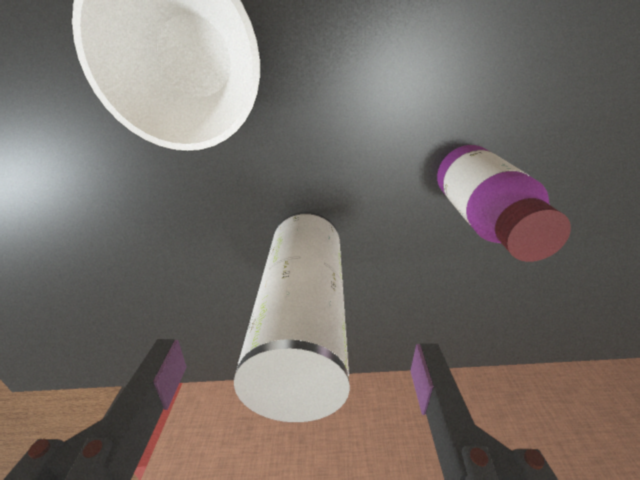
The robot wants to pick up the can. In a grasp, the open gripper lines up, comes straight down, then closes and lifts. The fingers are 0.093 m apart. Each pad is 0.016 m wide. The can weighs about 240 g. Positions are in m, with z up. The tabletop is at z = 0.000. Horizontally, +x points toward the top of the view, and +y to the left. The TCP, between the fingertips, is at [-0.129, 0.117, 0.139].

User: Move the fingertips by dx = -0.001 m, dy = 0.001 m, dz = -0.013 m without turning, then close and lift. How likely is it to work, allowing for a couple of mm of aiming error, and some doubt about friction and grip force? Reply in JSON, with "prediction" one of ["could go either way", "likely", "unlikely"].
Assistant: {"prediction": "unlikely"}

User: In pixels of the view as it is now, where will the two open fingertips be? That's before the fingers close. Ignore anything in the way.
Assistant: [192, 330] and [403, 334]

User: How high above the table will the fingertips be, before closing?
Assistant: 0.125 m
